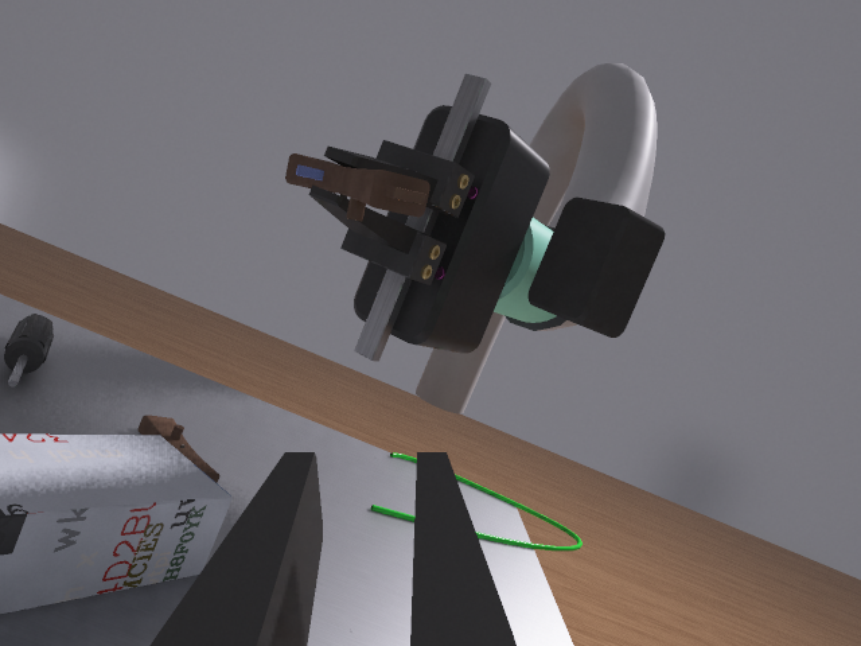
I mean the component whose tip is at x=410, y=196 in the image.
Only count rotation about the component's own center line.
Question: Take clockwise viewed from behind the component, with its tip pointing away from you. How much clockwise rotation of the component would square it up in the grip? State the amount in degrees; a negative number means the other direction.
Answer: -10

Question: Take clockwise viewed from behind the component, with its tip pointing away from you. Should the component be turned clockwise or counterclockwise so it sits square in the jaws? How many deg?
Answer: 10° counterclockwise

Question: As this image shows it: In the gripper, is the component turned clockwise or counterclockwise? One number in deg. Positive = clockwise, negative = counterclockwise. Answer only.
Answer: -10

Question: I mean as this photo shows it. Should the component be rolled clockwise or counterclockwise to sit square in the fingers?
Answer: Clockwise
